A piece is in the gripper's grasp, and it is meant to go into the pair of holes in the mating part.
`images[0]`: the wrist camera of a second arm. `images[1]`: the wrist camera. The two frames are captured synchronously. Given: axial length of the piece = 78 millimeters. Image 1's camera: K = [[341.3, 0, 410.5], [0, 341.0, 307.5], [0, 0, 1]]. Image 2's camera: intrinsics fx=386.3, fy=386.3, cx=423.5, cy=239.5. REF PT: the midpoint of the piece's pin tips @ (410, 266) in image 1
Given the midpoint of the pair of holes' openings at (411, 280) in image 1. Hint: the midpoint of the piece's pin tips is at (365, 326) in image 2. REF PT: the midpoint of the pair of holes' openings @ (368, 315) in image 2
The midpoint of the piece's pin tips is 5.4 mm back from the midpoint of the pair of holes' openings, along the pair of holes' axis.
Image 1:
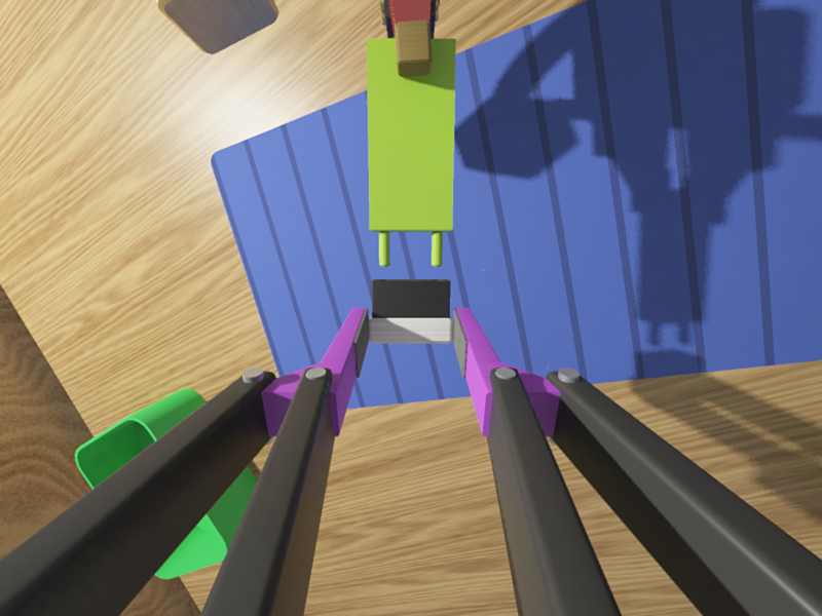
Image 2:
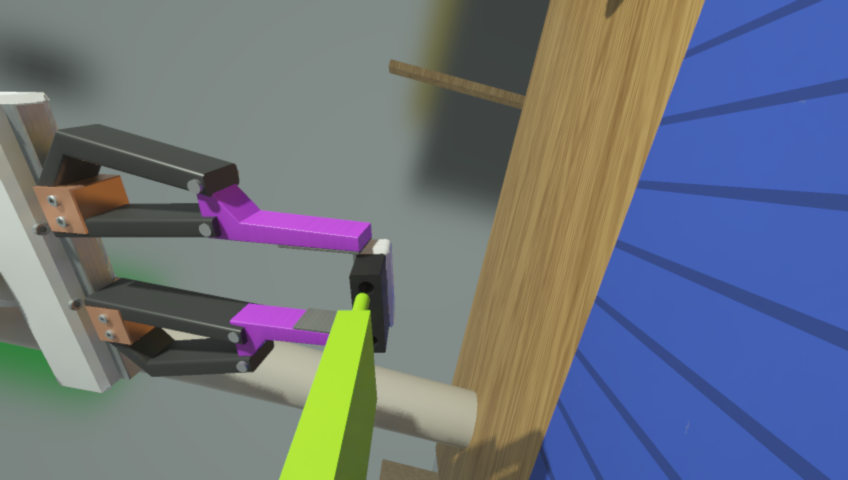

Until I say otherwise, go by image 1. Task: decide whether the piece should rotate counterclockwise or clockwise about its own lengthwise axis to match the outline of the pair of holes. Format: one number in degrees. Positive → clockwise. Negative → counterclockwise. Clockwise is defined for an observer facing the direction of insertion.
0
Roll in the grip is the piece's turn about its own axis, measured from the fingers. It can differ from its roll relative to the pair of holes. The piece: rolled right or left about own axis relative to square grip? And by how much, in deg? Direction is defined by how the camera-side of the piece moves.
1° right
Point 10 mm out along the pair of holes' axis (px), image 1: (411, 254)
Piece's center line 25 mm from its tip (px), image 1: (411, 199)
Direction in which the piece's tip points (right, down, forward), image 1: [0.00, 0.99, 0.15]
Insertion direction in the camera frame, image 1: [0.00, 0.99, 0.15]
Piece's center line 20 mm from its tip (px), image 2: (355, 374)
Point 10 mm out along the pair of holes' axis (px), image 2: (363, 336)
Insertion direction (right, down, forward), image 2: [0.00, -0.41, 0.91]
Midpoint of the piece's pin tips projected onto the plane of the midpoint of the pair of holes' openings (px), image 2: (367, 315)
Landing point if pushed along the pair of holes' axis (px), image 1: (410, 280)
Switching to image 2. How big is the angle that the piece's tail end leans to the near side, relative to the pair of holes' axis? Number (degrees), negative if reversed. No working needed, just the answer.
0
